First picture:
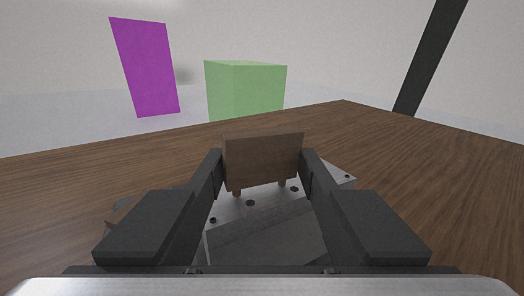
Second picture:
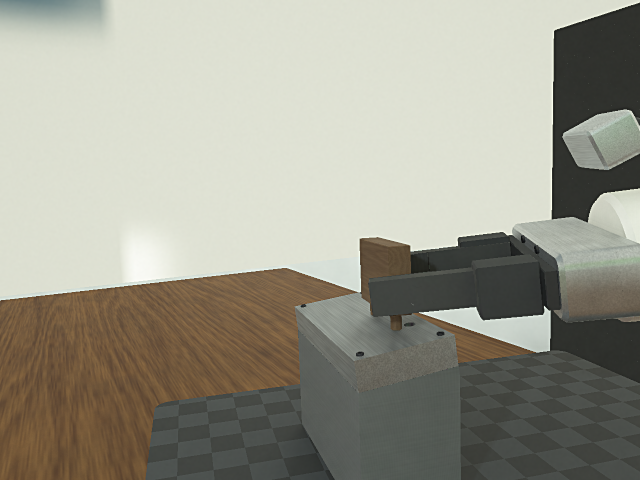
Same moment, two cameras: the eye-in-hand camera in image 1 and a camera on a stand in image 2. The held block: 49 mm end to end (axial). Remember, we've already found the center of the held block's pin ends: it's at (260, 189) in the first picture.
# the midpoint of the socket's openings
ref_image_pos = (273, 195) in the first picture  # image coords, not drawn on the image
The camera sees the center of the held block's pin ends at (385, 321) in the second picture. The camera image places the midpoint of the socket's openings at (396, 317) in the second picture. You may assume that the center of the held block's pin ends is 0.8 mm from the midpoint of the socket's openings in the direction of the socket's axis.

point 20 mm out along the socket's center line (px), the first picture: (274, 172)
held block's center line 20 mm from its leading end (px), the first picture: (261, 168)
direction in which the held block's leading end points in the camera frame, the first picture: [-0.06, 0.89, 0.46]
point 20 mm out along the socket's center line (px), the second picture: (392, 285)
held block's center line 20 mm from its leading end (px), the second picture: (384, 289)
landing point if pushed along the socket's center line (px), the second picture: (385, 323)
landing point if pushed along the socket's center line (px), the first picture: (260, 190)
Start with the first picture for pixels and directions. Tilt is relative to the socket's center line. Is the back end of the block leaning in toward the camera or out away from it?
toward
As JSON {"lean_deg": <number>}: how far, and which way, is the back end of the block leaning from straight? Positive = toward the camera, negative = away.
{"lean_deg": 5}
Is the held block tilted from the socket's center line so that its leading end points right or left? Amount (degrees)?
4 degrees left
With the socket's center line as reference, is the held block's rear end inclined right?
yes
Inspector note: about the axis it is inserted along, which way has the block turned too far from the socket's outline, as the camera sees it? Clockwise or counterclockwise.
clockwise
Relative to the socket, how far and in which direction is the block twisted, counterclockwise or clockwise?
It's twisted 4° clockwise.
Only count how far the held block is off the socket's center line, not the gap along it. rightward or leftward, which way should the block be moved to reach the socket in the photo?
rightward
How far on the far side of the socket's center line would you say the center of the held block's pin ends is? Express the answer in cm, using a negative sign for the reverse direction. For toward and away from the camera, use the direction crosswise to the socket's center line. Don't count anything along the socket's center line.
0.60
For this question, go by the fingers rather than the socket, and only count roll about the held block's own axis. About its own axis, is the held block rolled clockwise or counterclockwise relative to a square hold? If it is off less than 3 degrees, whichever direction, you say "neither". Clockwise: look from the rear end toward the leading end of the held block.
counterclockwise
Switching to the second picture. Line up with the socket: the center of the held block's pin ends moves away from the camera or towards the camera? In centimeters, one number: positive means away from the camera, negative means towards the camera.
0.95
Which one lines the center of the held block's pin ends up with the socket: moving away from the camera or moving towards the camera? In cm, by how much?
0.95 cm away
